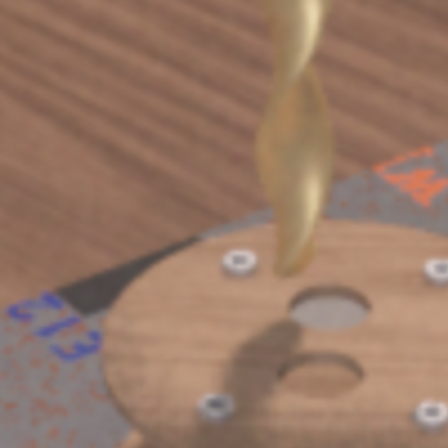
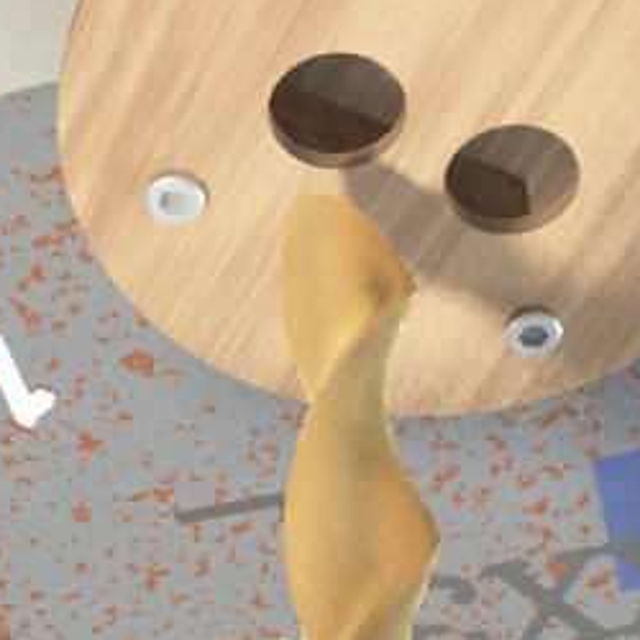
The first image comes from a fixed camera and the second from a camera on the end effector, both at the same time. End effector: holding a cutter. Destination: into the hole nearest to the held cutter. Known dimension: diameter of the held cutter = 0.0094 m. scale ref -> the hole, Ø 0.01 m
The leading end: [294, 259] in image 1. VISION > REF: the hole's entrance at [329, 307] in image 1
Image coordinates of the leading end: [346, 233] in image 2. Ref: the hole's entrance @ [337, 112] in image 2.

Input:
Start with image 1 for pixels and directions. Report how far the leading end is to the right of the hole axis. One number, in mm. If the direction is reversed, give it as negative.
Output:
-4.1
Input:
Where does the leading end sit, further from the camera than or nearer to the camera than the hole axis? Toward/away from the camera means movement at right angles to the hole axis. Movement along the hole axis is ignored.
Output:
nearer
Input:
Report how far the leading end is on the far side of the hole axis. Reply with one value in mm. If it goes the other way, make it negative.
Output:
-2.1
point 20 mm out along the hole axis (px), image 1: [329, 163]
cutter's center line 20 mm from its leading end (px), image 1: [293, 111]
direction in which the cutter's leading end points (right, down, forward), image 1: [-0.05, 0.80, 0.60]
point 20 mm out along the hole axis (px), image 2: [346, 289]
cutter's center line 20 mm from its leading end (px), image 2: [356, 428]
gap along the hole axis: 8.2 mm
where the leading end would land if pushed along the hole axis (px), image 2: [342, 165]
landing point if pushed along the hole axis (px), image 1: [295, 316]
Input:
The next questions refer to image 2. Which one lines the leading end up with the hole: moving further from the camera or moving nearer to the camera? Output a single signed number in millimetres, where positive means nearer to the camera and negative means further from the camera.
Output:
4.6
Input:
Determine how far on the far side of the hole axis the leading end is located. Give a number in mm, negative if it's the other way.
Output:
4.6
